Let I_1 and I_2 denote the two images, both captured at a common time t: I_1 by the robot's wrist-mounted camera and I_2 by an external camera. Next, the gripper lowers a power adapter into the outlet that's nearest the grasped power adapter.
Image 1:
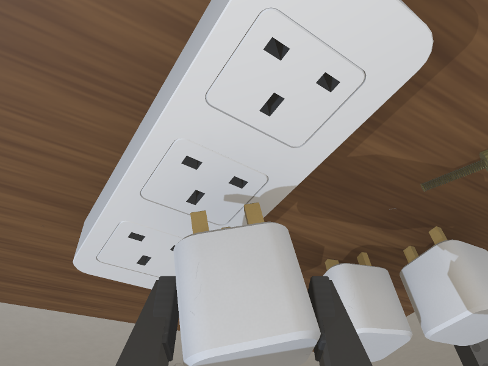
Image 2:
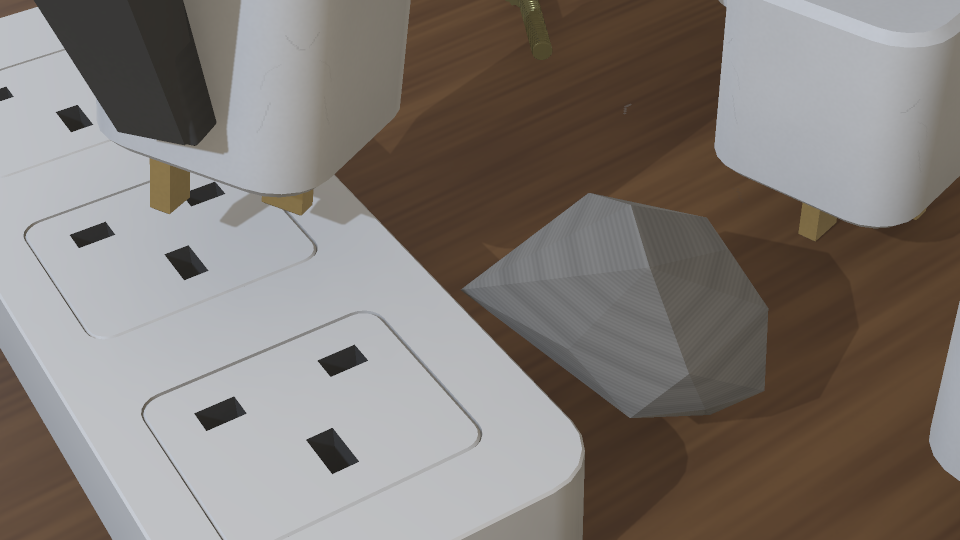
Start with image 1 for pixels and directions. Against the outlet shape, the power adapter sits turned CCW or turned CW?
CCW
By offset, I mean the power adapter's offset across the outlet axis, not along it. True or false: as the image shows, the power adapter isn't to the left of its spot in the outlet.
True
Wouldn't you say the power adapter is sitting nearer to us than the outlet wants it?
No
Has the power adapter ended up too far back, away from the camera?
Yes
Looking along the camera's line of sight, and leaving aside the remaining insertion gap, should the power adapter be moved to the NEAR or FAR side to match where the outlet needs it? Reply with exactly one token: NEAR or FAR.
NEAR
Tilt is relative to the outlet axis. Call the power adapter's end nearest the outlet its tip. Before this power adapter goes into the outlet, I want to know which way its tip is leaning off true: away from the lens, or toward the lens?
Toward the lens
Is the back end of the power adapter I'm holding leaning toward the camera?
No.
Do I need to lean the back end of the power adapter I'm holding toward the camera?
Yes.
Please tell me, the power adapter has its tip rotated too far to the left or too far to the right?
Too far to the left.
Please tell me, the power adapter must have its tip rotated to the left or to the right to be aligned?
To the right.
